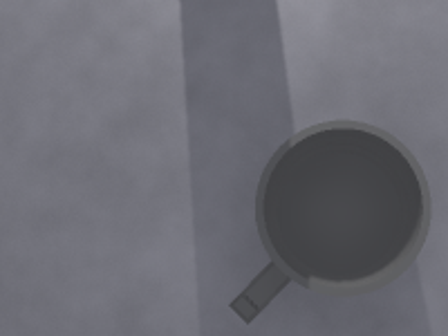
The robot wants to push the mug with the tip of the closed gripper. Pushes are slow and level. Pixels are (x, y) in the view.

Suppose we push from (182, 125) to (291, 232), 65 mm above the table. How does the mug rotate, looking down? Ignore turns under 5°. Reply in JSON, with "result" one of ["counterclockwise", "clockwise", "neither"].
{"result": "counterclockwise"}
